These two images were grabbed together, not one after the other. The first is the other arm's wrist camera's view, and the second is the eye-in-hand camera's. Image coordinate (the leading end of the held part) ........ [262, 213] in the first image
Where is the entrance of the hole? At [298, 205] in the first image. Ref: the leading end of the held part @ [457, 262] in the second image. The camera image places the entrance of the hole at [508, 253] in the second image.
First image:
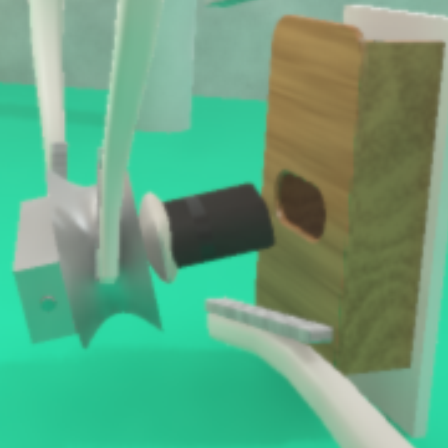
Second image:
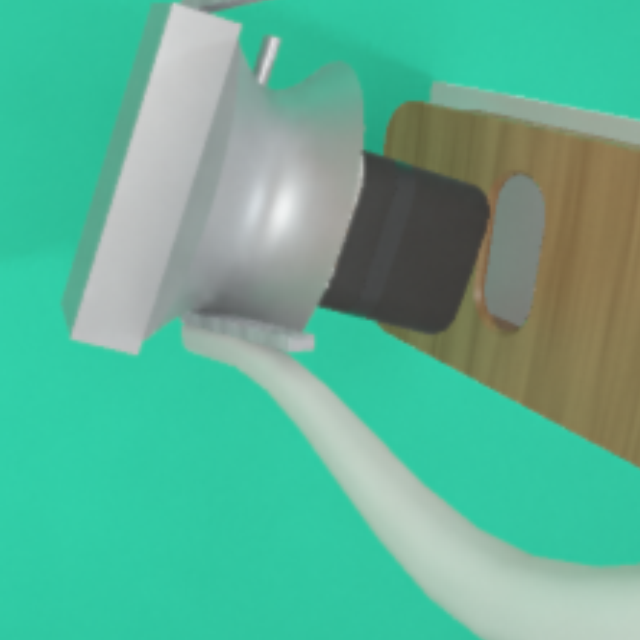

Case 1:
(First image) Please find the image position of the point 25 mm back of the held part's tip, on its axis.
[178, 232]
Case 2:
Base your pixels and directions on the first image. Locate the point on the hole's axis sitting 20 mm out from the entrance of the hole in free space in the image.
[235, 208]
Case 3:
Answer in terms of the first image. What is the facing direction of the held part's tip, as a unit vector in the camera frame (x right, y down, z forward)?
[0.98, -0.22, 0.03]
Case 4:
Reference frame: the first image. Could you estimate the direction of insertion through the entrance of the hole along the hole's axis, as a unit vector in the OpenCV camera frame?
[0.95, -0.03, 0.31]
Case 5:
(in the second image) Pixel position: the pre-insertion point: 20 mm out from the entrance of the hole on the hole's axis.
[431, 258]
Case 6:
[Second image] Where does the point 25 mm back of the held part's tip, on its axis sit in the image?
[343, 229]
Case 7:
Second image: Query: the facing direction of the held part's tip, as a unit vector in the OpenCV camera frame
[0.95, 0.27, 0.17]
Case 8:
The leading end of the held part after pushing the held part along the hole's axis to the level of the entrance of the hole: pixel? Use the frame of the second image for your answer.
[502, 259]
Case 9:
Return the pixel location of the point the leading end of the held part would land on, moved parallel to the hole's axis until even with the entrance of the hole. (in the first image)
[300, 211]
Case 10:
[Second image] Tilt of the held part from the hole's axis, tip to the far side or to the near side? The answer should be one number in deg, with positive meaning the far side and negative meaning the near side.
-10
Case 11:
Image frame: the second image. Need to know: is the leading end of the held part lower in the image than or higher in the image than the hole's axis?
lower
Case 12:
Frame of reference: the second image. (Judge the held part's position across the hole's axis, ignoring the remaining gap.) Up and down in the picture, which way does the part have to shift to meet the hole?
Up
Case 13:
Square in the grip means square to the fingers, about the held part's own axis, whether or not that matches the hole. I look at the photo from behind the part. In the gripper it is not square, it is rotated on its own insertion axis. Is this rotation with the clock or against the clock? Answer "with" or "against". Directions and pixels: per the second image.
with
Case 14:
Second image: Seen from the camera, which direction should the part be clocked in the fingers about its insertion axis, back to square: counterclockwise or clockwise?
counterclockwise
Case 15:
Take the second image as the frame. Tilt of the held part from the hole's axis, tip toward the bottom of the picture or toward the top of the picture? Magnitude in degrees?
16° down
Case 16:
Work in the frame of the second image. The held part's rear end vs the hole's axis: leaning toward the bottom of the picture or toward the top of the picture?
up
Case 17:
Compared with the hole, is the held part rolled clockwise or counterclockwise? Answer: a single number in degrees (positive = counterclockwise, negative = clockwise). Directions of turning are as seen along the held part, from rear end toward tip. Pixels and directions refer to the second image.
-1
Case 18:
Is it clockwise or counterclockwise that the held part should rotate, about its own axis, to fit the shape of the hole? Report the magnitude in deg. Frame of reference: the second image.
1° counterclockwise
